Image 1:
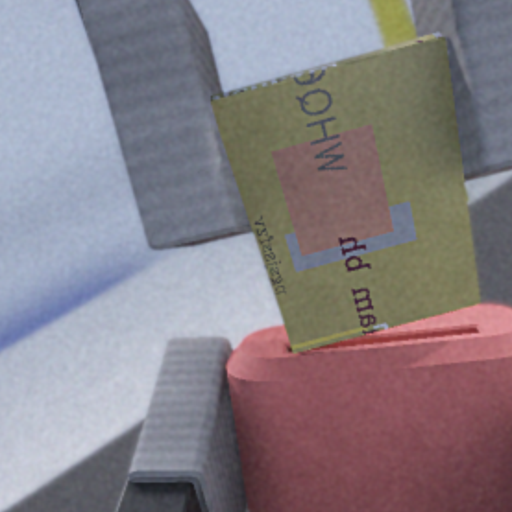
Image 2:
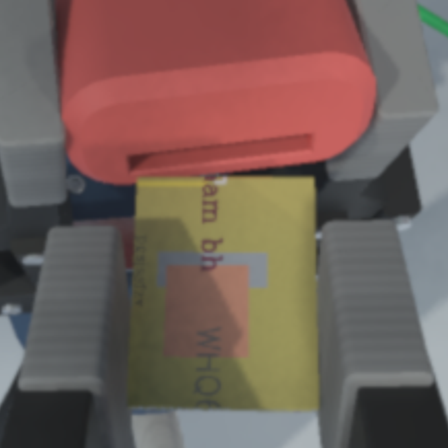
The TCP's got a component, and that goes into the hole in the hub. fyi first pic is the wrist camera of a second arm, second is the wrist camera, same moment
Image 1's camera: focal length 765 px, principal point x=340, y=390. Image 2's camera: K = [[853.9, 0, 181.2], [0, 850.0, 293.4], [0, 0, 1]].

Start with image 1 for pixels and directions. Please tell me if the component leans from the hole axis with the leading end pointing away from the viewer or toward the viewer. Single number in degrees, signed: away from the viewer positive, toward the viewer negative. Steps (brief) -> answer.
If it were straight, the component would be seen about 73° from end-on
It's seen about 56° from end-on
Its tail end leans 73 - 56 = 17° toward the viewer, so its leading end points away from the viewer
Answer: 17

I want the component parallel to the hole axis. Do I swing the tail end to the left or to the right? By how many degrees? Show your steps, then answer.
Leading end at x=385, y=325
30 mm back along its center line: x=330, y=86
If it were straight, that would be at x=367, y=67
The difference has a component of 37.0 px to the left
At about 9.46 px/mm, that's 37.0 / 9.46 = 3.9 mm
Its tail end leans asin(3.9 / 30) = 7° that way, so its leading end points to the right
Answer: Right, 7 degrees

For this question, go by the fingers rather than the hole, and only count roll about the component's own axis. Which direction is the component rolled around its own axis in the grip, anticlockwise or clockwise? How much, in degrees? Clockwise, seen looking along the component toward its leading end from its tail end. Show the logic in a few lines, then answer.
Across its leading end, its midline runs from x=293, y=350 to x=479, y=300
Square in the fingers, that would run from x=293, y=349 to x=479, y=301
So it's rolled about 0°
Answer: 0 degrees

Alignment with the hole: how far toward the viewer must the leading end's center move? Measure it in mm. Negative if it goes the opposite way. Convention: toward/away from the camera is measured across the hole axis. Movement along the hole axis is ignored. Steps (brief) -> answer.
Image 1: leading end at x=385, y=325, hole at x=382, y=338
Image 2: leading end at x=225, y=179, hole at x=220, y=154
Let g be the gap along the axis, d the offset away from image 1's camera, and s the offset to the right in image 1
s ≈ 0.5 mm
In image 1 it looks 1.6 mm out along the axis: 0.95 g + 0.31 d = 1.6
In image 2 it looks 3.5 mm out along the axis: 0.72 g - 0.68 d + 0.16 s = 3.5
Solving: g = 2.5 mm, d = -2.4 mm
Answer: -2.4

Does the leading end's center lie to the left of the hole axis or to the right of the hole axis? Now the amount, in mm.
Right, 0.5 mm

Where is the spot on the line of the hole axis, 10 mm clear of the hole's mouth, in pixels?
x=377, y=262

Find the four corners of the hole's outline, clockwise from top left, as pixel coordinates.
x=286, y=344, x=476, y=324, x=481, y=331, x=286, y=352

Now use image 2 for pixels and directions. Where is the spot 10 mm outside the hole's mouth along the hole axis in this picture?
x=232, y=208

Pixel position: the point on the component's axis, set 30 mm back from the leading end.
x=222, y=393

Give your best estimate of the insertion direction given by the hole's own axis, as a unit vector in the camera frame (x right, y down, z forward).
[-0.12, -0.81, 0.58]

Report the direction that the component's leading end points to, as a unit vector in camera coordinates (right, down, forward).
[0.03, -0.95, 0.32]

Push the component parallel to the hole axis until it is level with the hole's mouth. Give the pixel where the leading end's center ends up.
x=222, y=167

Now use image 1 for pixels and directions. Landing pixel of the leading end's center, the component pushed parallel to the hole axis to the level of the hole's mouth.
x=387, y=343
